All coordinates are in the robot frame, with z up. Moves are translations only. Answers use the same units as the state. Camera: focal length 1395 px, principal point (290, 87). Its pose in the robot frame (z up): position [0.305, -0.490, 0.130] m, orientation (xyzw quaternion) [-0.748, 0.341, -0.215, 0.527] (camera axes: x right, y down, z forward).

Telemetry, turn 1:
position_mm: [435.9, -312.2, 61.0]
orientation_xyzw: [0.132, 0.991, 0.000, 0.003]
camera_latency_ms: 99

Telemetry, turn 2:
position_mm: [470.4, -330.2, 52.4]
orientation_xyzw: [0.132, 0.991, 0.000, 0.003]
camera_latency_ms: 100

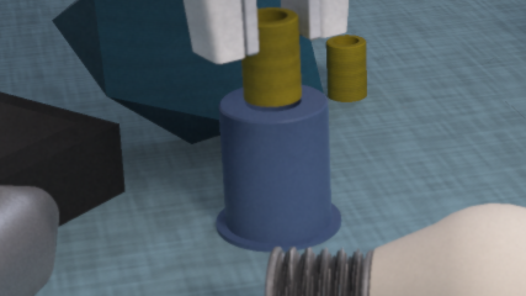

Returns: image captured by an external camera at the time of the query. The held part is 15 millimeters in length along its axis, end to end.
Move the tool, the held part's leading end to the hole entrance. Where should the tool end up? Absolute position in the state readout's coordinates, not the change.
[495.2, -306.3, 38.1]
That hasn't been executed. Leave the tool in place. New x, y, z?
[470.4, -330.2, 52.4]
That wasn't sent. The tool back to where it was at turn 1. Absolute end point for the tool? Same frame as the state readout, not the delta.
[435.9, -312.2, 61.0]
